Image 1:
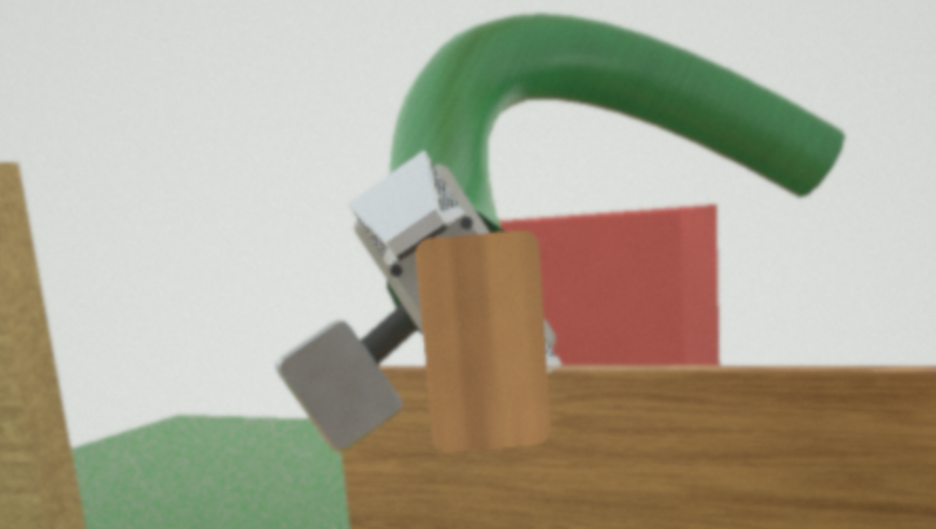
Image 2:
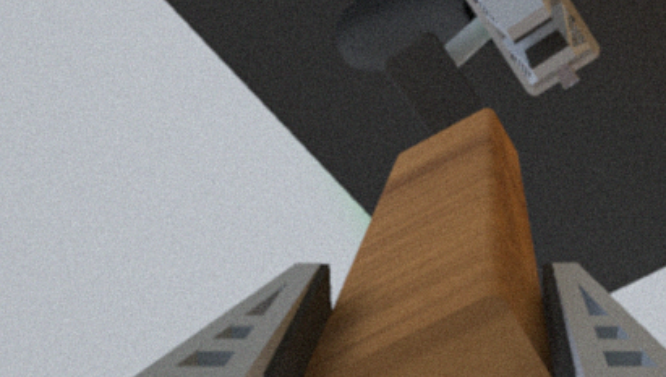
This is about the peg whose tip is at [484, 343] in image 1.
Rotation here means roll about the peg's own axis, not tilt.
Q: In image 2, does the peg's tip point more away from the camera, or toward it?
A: Away
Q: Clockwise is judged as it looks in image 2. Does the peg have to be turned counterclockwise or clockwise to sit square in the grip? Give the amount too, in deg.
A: Clockwise, 28.8°
